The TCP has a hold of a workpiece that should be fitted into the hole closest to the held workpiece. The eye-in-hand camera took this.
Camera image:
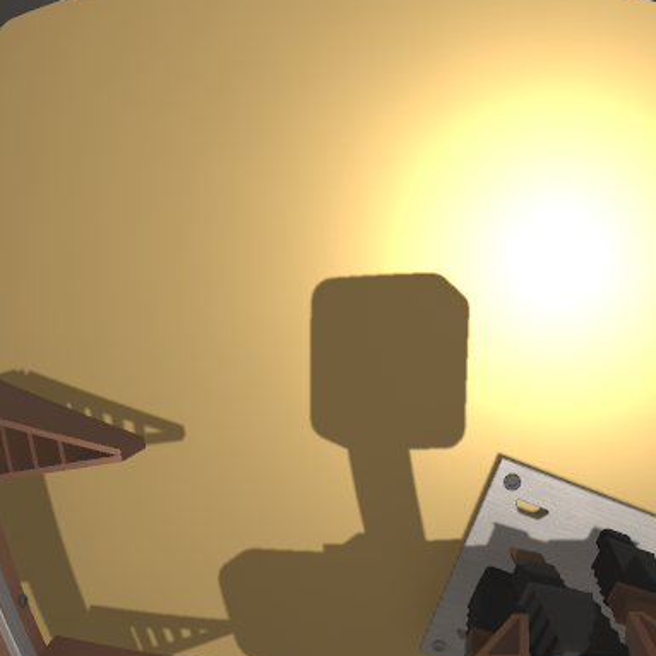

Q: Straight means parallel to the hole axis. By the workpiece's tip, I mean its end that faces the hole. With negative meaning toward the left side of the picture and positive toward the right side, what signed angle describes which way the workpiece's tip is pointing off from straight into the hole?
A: -12°
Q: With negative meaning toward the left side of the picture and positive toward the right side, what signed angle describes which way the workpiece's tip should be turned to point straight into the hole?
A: +12°
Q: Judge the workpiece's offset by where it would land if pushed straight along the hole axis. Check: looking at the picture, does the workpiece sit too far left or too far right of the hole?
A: Too far left
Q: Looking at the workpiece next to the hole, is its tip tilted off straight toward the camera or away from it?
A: Its tip is tilted off toward the camera.
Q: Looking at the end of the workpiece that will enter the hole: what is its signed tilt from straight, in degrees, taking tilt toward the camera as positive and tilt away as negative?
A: 8°
